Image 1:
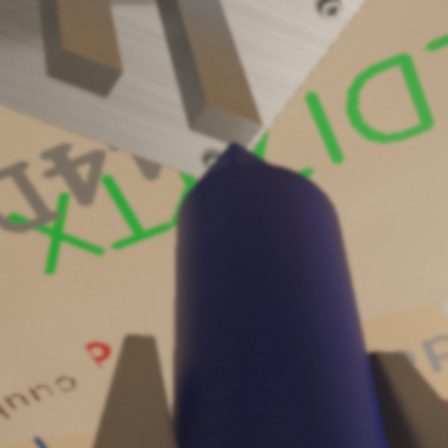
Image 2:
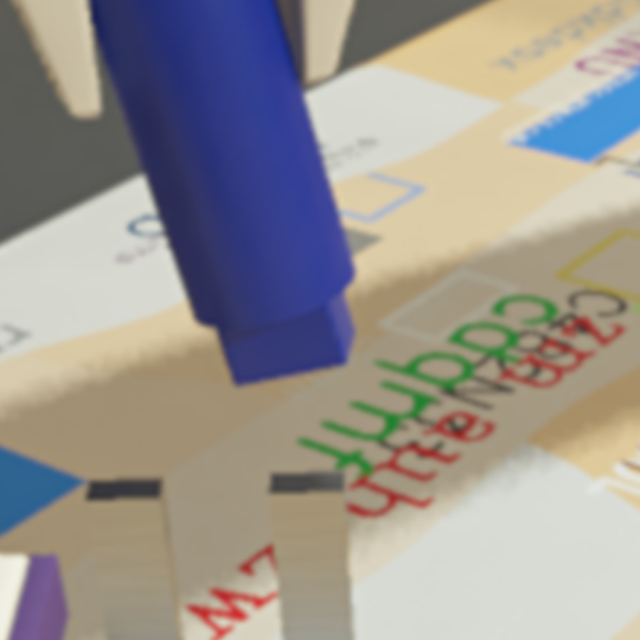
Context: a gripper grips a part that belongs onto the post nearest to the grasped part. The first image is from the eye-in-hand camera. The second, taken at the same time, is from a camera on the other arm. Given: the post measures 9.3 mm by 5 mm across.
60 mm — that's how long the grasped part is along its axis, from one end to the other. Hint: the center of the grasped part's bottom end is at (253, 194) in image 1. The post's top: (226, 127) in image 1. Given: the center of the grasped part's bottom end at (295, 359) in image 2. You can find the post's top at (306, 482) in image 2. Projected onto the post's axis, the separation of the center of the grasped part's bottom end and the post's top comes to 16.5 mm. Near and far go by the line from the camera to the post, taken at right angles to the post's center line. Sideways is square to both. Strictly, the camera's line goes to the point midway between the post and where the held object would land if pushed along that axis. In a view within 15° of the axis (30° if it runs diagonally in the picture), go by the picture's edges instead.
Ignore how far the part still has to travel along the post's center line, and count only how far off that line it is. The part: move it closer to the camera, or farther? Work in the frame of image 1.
Farther
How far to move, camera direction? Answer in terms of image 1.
1.3 mm away from the camera.
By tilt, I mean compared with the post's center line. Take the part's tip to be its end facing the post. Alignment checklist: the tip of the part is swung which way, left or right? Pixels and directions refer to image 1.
right
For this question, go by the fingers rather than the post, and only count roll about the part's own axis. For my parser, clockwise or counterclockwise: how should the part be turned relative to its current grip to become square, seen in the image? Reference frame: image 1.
counterclockwise
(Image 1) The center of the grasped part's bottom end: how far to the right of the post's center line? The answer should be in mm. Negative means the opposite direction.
0.9
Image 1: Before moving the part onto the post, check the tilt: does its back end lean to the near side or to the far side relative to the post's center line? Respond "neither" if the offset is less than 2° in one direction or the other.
near side
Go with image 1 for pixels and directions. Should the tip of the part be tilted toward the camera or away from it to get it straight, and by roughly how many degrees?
Toward the camera, 12°
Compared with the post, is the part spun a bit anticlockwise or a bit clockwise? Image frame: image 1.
clockwise
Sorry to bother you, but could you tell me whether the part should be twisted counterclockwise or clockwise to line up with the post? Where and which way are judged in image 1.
Counterclockwise
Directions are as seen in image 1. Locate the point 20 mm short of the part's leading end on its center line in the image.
(262, 282)
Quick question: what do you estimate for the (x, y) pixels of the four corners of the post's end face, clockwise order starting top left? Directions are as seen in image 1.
(207, 104), (263, 125), (244, 151), (189, 130)
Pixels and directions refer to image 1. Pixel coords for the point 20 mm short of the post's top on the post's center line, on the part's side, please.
(254, 221)
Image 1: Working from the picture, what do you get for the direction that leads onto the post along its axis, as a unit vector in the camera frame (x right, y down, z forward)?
[-0.01, -0.62, 0.78]
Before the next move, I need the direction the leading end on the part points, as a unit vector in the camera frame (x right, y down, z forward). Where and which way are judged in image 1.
[0.17, -0.49, 0.86]
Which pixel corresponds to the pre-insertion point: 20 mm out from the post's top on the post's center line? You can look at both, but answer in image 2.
(295, 339)
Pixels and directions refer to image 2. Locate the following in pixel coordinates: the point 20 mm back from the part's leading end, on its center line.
(246, 205)
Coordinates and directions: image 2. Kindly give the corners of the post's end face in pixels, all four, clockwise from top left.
(270, 473), (344, 470), (344, 491), (268, 494)
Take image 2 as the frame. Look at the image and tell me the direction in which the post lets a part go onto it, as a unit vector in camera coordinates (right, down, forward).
[0.02, 0.81, 0.59]
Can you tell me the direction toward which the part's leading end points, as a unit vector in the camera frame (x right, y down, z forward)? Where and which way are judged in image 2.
[0.24, 0.82, 0.52]
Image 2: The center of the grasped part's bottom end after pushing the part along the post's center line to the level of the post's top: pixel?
(304, 475)
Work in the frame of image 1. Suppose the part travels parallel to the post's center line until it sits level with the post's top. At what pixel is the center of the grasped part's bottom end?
(230, 119)
